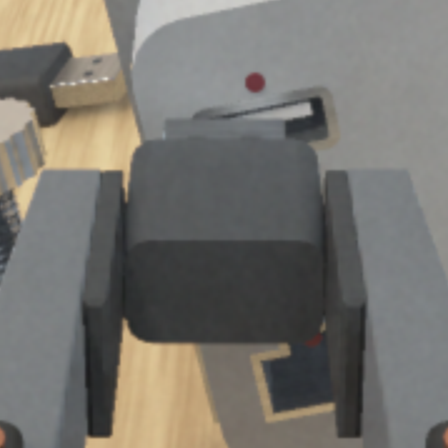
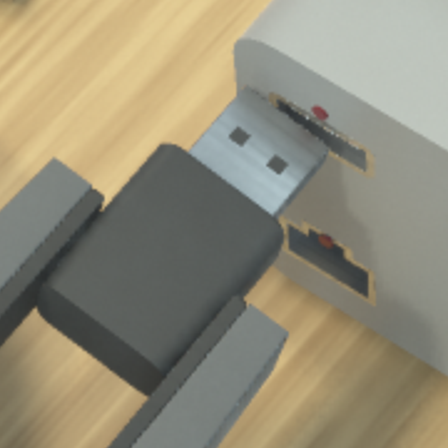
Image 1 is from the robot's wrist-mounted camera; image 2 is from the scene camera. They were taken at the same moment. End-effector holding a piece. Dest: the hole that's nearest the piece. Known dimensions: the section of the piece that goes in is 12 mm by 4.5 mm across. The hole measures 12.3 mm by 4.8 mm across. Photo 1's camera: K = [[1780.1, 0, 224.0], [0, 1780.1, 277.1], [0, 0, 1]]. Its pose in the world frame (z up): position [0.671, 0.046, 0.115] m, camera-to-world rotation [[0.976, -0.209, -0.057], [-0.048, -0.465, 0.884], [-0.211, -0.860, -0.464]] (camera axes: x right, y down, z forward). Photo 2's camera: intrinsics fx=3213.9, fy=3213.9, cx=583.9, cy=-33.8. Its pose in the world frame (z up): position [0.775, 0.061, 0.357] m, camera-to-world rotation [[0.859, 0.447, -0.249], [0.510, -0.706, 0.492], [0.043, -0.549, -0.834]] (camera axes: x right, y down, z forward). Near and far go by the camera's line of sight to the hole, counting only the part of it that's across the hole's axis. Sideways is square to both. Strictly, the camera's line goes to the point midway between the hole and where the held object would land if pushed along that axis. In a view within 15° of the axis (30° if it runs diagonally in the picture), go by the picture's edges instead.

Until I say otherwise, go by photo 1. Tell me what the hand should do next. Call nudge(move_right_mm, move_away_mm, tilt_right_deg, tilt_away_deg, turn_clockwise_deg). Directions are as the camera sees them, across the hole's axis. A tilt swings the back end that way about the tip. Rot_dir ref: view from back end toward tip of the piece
nudge(4.1, -0.3, 0, 2, -12)

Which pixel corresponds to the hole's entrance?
(265,129)

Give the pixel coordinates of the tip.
(224,139)

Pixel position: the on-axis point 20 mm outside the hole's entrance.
(272,217)

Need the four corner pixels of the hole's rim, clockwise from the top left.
(200,119), (321,95), (330,138), (210,162)

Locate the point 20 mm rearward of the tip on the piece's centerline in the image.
(224,222)

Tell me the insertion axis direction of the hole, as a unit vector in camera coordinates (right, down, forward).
[-0.01, -0.47, 0.88]

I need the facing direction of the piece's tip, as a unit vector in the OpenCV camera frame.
[0.00, -0.44, 0.90]

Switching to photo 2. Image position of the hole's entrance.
(322,135)

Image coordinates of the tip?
(285,123)

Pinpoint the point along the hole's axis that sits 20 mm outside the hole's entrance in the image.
(215,265)

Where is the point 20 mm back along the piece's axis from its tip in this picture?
(177,250)

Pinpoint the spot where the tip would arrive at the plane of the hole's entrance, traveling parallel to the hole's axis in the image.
(291,115)

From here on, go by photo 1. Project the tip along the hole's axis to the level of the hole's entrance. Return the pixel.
(224,134)
